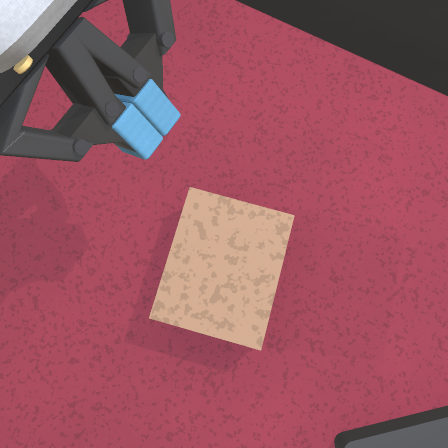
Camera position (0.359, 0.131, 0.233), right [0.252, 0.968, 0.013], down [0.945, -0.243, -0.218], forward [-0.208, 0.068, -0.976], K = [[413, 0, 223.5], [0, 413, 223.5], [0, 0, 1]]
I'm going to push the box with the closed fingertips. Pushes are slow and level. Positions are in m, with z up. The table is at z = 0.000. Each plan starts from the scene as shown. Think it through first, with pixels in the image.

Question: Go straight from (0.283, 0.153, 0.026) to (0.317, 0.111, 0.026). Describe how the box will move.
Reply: Center of mass: (223, 269)
Path: (222, 165) to (159, 244)
Looking along the push, its line passes 0.033 m right of the center of mass.
Pushing on the right turns it counterclockwise.
Answer: It slides, and turns counterclockwise by about 45° (seen from above).

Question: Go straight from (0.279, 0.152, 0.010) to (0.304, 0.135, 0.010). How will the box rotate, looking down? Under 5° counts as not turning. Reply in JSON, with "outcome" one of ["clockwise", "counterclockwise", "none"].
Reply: Center of mass: (223, 269)
Path: (219, 168) to (201, 217)
Looking along the push, its line passes 0.021 m right of the center of mass.
Pushing on the right turns it counterclockwise.
Answer: {"outcome": "counterclockwise"}
